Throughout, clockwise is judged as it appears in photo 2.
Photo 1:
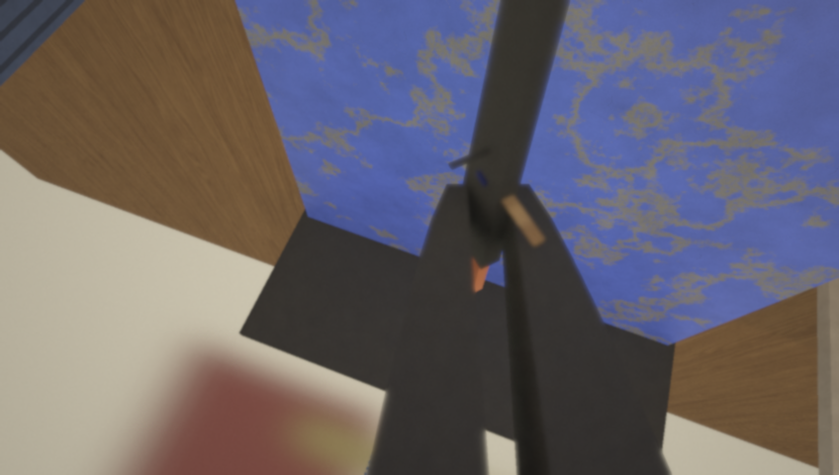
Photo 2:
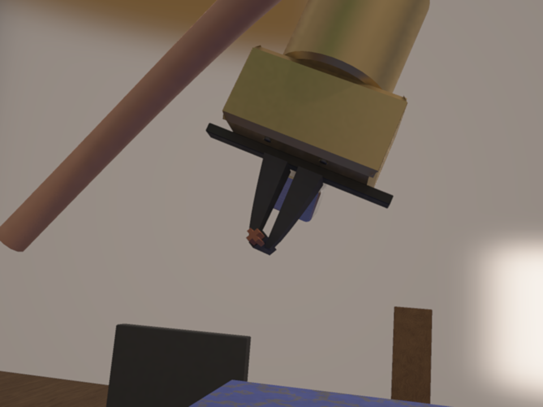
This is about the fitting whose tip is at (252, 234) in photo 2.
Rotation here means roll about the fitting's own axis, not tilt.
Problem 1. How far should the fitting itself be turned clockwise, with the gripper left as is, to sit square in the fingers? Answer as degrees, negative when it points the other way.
-27
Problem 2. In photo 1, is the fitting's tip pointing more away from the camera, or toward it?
away
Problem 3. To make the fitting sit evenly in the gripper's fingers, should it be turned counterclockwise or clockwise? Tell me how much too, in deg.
27° counterclockwise
